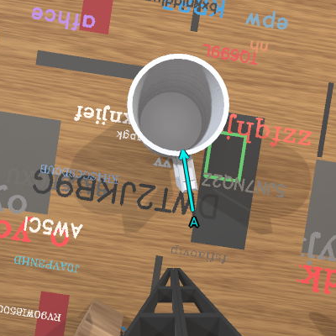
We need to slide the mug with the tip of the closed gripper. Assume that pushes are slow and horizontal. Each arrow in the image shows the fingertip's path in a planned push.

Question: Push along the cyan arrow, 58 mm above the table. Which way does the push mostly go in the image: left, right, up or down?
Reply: up

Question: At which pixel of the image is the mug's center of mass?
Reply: (174, 124)

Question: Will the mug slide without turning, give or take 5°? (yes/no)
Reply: yes
